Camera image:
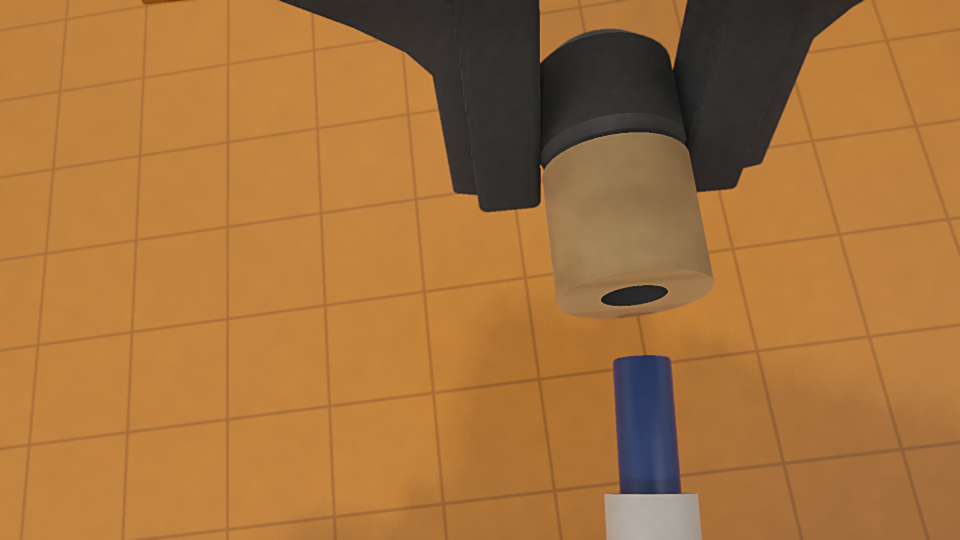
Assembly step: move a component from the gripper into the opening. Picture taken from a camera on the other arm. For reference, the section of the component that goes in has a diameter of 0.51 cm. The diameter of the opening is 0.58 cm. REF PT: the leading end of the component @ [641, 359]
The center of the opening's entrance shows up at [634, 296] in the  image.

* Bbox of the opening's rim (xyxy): [600, 285, 668, 306]
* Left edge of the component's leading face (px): [612, 360]
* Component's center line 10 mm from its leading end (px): [649, 477]
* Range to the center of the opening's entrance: 6.5 cm
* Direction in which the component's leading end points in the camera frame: [-0.01, -0.96, 0.27]
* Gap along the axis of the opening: 5 mm
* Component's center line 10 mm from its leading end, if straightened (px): [659, 477]
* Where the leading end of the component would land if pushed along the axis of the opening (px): [633, 304]
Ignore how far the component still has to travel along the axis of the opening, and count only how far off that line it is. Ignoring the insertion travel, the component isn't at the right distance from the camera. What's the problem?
It's too far from the camera.
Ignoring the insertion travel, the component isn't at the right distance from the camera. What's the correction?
Bring it closer to the camera.
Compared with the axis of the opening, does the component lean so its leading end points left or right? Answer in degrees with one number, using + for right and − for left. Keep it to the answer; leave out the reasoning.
5
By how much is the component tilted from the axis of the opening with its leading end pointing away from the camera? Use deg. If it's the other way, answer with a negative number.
-4
